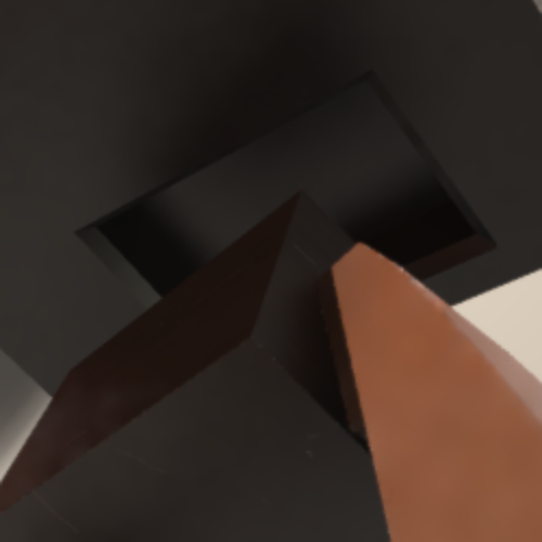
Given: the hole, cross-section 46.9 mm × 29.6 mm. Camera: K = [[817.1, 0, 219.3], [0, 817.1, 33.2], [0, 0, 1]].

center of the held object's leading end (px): [251, 362]
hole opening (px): [280, 239]
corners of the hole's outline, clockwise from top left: [92, 235], [367, 88], [479, 243], [210, 361]
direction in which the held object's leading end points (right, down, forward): [0.26, -0.31, 0.92]
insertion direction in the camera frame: [0.10, -0.44, 0.89]
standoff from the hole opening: 20 mm
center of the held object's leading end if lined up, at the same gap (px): [274, 351]

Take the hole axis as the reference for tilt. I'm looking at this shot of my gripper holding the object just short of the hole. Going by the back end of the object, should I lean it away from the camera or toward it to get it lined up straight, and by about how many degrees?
Away from the camera, 7.4°

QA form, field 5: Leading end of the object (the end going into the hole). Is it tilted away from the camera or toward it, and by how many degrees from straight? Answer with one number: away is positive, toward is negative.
7.4°

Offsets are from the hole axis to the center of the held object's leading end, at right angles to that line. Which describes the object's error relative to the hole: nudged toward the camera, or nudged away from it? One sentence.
It's nudged away from the camera.

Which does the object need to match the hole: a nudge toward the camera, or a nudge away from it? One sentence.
It needs a nudge toward the camera.

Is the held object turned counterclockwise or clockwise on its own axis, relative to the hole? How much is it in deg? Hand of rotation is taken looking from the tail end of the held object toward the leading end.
counterclockwise, 11.8°

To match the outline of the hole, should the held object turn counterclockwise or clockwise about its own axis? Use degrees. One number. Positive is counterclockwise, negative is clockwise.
-11.8

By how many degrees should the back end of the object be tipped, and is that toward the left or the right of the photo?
9.3°, toward the right.

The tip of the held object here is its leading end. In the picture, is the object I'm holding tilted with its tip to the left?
No

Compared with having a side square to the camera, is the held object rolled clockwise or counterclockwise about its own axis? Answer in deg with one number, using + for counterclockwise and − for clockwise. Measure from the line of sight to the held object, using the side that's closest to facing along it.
-29.7
